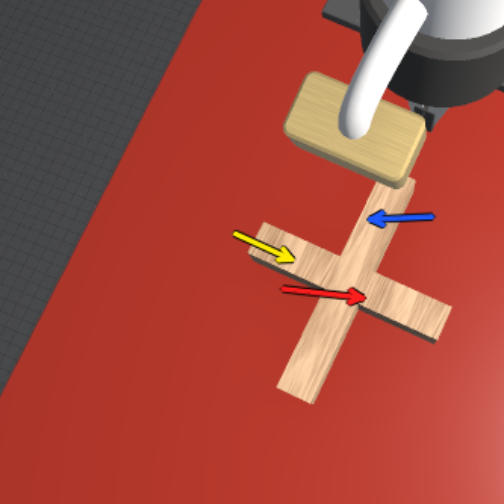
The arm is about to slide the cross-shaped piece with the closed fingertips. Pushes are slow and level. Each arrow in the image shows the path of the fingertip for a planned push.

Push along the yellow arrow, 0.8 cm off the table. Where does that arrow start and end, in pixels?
From (235, 233) to (291, 259)

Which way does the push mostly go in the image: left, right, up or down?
right

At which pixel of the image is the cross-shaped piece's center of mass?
(349, 283)

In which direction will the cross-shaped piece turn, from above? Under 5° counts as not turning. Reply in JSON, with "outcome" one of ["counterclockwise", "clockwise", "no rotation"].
{"outcome": "no rotation"}
